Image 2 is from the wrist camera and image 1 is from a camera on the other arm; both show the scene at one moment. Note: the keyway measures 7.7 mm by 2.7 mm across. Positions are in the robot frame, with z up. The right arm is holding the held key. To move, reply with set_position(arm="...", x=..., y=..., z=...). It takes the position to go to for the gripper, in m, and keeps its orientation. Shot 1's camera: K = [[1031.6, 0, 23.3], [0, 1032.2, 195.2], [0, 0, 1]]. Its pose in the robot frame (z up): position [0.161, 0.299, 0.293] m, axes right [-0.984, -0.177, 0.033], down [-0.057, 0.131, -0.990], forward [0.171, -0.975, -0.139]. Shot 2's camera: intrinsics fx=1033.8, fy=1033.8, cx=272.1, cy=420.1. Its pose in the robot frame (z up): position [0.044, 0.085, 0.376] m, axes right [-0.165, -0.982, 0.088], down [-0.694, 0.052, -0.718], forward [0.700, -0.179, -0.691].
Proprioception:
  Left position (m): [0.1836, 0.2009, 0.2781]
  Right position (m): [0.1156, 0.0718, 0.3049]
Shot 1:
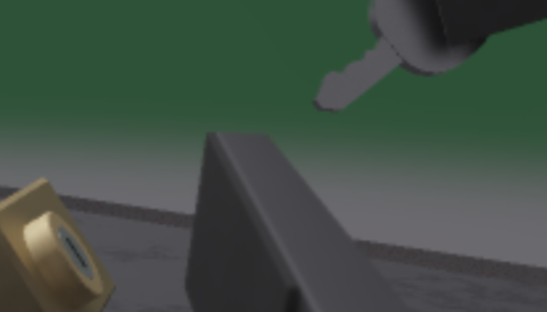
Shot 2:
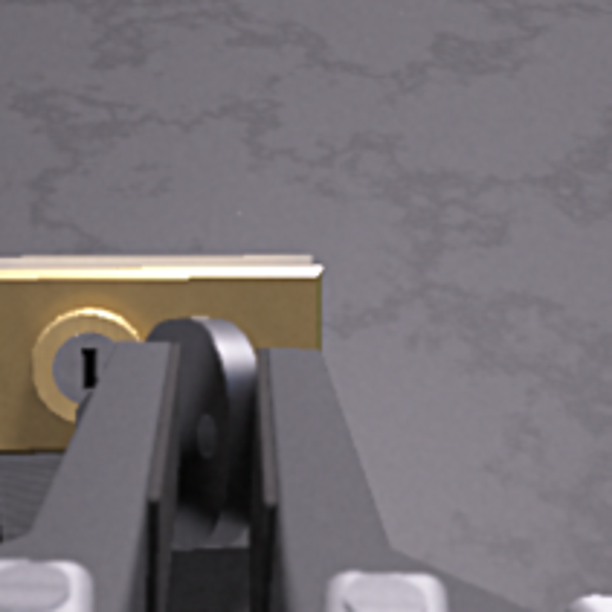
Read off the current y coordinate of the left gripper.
0.2009 m
